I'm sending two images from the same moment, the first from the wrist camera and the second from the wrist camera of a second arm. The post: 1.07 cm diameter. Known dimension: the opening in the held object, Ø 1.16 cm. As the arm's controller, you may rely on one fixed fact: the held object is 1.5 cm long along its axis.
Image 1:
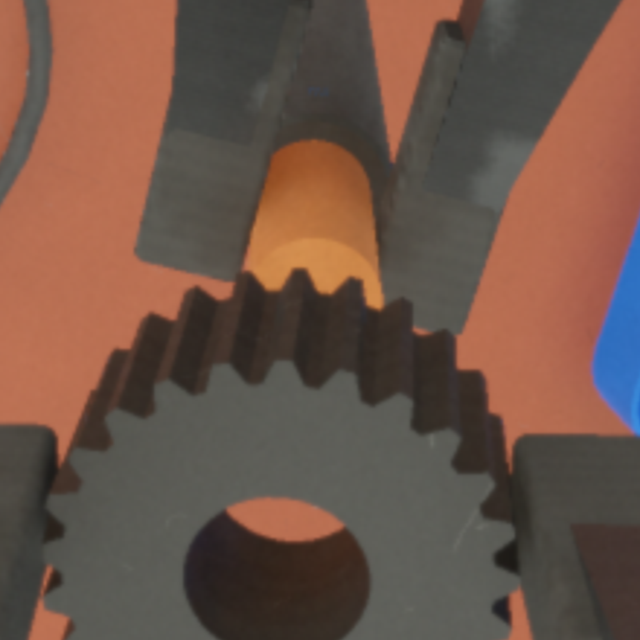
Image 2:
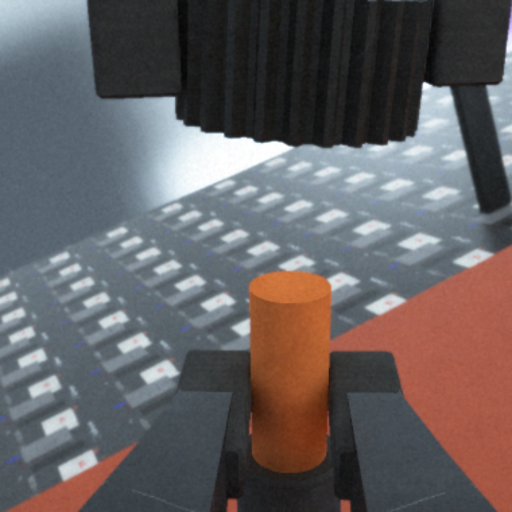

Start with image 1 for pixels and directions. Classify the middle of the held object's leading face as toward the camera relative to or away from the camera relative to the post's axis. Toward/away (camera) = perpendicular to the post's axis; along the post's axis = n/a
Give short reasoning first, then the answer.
Image 1: leading end at (292, 468), post at (314, 302)
Image 2: leading end at (296, 120), post at (290, 286)
Let g be the gap along the axis, d the offset away from image 1's camera, and s the offset to the right in image 1
s ≈ -1.7 mm
In image 1 it looks 11.4 mm out along the axis: 0.38 g + 0.93 d + 0.01 s = 11.4
In image 2 it looks 20.4 mm out along the axis: 0.92 g + 0.38 d - 0.1 s = 20.4
Solving: g = 20.4 mm, d = 4.0 mm
So: away
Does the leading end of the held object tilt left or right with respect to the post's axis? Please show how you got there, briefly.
Leading end at (292, 468)
10 mm back along its center line: (282, 540)
If it were straight, that would be at (291, 541)
The difference has a component of 9.6 px left
At about 15.66 px/mm, that's 9.6 / 15.66 = 0.6 mm
Its tail end leans asin(0.6 / 10) = 3° that way, so its leading end points right
So: right
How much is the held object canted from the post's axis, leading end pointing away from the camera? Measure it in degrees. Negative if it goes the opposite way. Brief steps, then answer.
Leading end at (292, 468)
10 mm back along its center line: (282, 540)
If it were straight, that would be at (291, 541)
The difference has a component of 0.1 px toward the camera
At about 13.58 px/mm, that's 0.1 / 13.58 = 0.0 mm
Its tail end leans asin(0.0 / 10) = 0° that way
So: 0
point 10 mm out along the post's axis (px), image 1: (315, 353)
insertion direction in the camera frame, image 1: [0.01, -0.43, 0.90]
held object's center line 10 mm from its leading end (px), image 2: (302, 34)
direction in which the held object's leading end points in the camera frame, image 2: [-0.06, 0.90, 0.42]
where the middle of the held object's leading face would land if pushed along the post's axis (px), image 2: (294, 273)
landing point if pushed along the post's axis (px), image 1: (293, 348)
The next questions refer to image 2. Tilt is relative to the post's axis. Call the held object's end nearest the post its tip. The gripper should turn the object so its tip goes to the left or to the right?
So the tip goes to the right.
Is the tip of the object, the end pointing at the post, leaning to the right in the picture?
No
